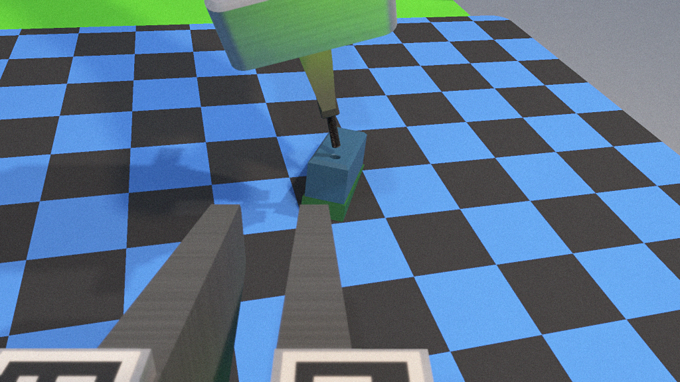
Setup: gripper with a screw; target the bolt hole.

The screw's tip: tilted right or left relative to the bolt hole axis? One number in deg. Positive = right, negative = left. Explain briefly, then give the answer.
Tip at [336, 146]
10 mm back along its center line: [332, 125]
If it were straight, that would be at [338, 124]
The difference has a component of 6.3 px left
At about 2.35 px/mm, that's 6.3 / 2.35 = 2.7 mm
Its back end leans asin(2.7 / 10) = 16° that way, so its tip points right
=> 16
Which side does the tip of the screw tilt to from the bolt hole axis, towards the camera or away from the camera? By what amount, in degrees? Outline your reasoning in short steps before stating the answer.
Tip at [336, 146]
10 mm back along its center line: [332, 125]
If it were straight, that would be at [338, 124]
The difference has a component of 0.2 px towards the camera
At about 0.87 px/mm, that's 0.2 / 0.87 = 0.2 mm
Its back end leans asin(0.2 / 10) = 1° that way, so its tip points away from the camera
=> 1° away
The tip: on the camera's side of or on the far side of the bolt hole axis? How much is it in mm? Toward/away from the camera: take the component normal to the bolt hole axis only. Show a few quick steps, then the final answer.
Tip at [336, 146], bolt hole at [335, 156]
Gap along the axis ≈ 4.4 mm
Pushed straight in, it lands at [335, 155]
Its miss has a component of 1.1 px away from the camera
Scale that way ≈ 0.96 px/mm
Offset = 1.1 / 0.96 = 1.1 mm
=> 1.1 mm to the far side
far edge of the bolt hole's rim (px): [335, 154]
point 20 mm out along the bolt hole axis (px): [340, 113]
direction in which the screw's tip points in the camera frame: [0.16, 0.86, 0.48]
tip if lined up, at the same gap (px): [336, 147]
